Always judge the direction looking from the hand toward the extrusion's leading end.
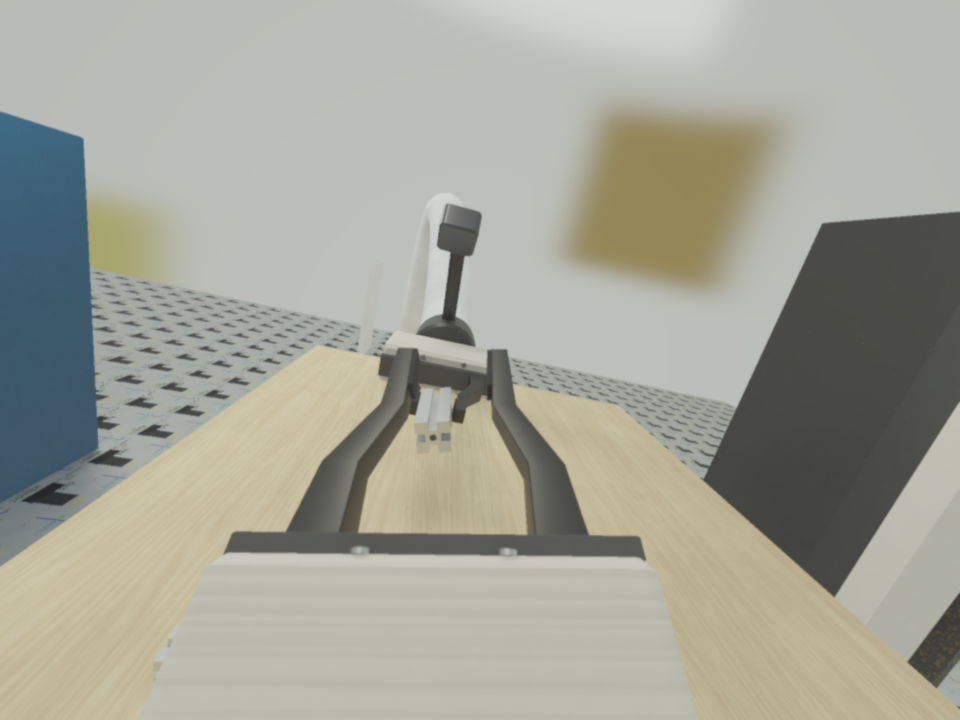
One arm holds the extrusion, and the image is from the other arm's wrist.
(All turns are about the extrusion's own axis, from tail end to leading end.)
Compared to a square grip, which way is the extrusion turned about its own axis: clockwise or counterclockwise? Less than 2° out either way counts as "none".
clockwise

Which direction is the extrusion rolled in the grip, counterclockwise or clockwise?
clockwise
